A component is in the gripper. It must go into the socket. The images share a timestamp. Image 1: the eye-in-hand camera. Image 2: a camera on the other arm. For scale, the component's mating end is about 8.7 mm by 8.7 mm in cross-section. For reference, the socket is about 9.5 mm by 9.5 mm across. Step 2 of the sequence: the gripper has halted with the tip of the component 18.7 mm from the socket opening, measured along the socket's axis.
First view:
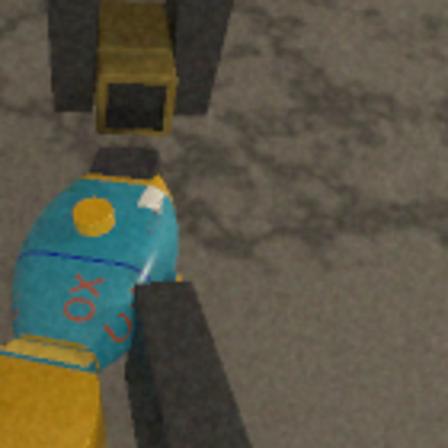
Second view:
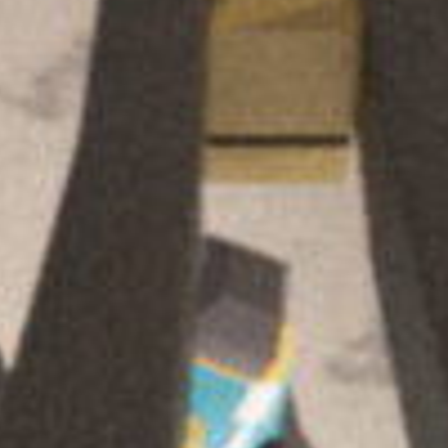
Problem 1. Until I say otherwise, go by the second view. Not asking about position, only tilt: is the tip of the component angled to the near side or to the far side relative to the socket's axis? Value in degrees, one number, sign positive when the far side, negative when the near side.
2.3

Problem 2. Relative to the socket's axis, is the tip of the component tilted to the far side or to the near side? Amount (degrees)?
2.3° to the far side

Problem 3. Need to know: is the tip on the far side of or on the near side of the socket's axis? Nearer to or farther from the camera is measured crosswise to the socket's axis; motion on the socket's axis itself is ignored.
near side

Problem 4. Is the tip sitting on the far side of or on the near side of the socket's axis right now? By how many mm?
4.9 mm to the near side

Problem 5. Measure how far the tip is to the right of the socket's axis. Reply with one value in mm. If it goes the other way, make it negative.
-0.6

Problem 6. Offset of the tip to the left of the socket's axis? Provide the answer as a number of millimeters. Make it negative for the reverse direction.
0.6

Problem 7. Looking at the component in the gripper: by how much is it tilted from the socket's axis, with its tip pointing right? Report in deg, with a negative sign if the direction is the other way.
18.8

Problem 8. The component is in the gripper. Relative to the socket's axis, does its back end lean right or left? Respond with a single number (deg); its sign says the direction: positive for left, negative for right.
18.8

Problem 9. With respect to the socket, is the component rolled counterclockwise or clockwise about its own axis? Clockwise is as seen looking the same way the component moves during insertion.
counterclockwise

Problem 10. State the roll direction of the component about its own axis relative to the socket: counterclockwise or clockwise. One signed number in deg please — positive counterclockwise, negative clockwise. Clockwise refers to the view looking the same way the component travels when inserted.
11.5

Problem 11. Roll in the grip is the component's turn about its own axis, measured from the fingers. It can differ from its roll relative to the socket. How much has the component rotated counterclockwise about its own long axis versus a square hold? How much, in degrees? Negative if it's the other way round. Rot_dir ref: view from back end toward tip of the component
11.5

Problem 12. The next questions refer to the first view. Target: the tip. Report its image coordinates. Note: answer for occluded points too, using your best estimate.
(138, 161)

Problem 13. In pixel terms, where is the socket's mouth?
(135, 107)

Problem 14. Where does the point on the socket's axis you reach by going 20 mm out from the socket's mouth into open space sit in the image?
(144, 192)

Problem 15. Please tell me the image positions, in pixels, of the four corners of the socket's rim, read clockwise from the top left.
(108, 82), (167, 84), (162, 130), (104, 128)

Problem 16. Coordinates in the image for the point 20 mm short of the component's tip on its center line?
(98, 256)

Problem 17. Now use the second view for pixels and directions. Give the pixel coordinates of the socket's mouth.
(270, 117)

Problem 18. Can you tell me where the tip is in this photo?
(254, 278)

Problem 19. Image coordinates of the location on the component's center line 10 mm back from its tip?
(217, 327)

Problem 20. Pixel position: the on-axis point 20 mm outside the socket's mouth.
(262, 233)

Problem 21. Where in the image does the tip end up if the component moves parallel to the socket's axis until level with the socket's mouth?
(260, 170)

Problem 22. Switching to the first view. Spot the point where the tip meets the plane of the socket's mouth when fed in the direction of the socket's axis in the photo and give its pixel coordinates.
(131, 83)

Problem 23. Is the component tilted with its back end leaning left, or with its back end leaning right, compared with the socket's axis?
left
